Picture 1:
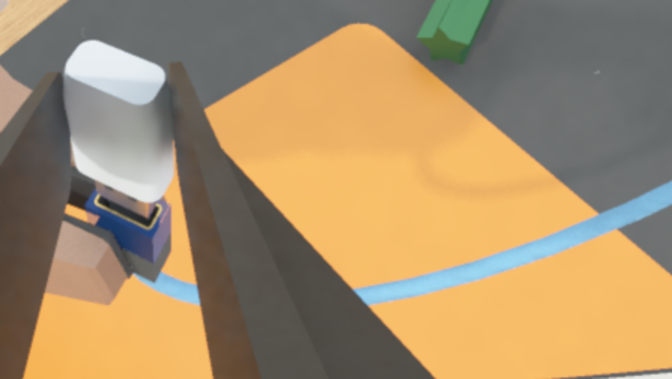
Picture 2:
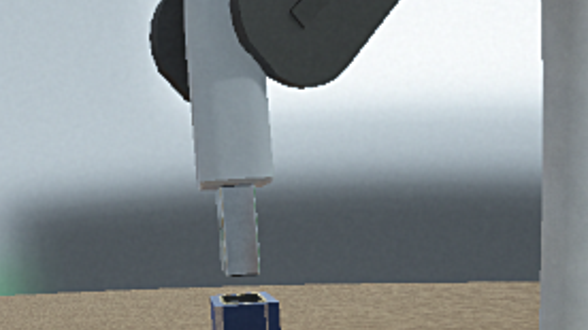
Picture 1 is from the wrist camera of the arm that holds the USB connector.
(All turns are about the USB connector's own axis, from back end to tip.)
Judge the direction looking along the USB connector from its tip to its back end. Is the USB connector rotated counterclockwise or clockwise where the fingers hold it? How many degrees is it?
32 degrees counterclockwise
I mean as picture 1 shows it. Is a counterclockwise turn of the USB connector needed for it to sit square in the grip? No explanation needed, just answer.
Yes
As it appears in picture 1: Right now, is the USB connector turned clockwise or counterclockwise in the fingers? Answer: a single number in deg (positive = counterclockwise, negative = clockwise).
-32
